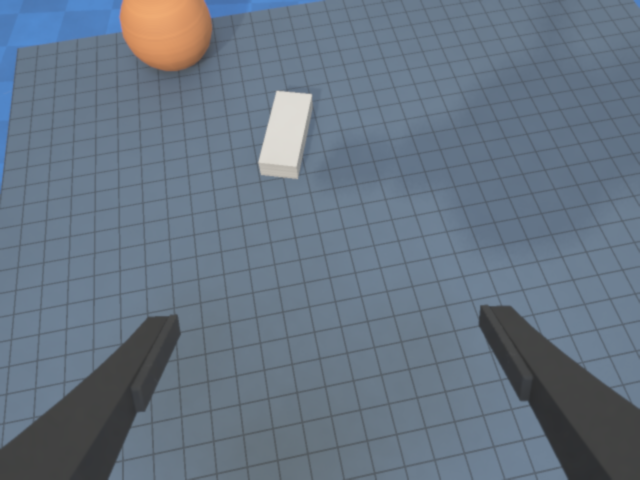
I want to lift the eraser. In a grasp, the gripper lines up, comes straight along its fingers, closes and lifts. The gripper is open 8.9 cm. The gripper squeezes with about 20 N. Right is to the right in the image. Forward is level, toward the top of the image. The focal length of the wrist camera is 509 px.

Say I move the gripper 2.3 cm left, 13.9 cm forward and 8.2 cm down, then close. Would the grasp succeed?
Yes

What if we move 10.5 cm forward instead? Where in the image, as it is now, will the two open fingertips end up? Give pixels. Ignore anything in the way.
[214, 68] and [439, 60]
